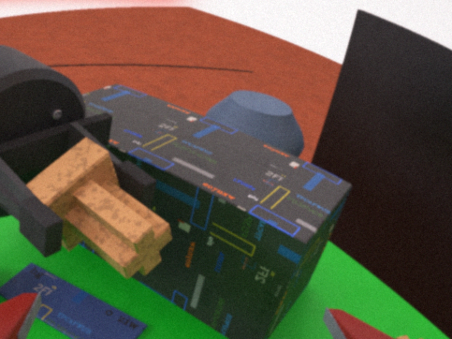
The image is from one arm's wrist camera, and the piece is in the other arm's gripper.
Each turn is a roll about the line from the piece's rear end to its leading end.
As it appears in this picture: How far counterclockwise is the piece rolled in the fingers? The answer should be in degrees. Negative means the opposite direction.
24.3
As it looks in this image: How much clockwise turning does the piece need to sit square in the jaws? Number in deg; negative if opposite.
24.3
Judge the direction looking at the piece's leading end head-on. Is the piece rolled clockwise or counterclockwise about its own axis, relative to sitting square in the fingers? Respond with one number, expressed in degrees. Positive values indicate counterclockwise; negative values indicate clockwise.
24.3
